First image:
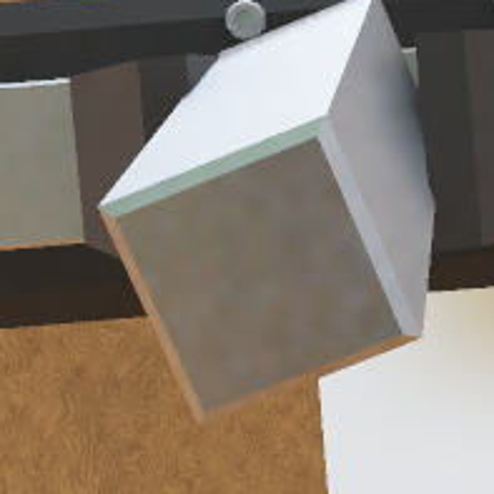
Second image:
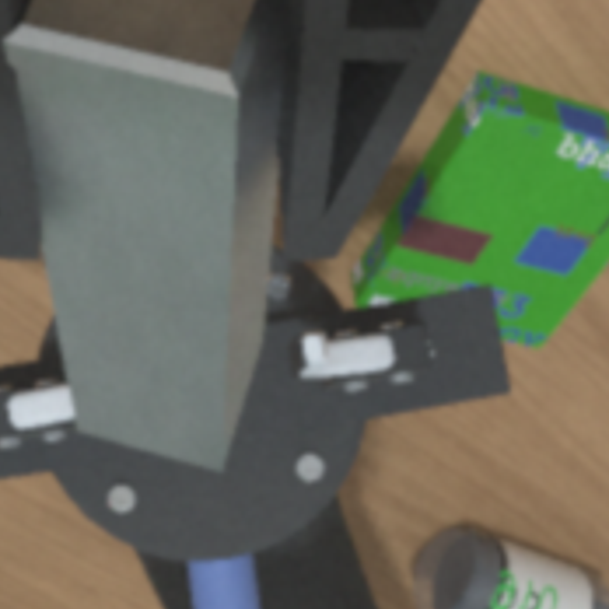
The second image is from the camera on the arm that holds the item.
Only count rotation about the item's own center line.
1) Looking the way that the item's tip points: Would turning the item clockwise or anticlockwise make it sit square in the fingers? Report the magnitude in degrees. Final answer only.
17.0° anticlockwise

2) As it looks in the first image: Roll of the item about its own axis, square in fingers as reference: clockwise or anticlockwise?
Anticlockwise

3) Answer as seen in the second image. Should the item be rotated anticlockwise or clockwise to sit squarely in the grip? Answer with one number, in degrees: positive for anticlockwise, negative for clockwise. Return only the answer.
17.0

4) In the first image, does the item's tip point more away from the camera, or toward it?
Toward

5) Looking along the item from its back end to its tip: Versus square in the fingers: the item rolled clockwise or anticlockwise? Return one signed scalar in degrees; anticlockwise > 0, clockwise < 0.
-17.0

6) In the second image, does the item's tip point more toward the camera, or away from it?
Away
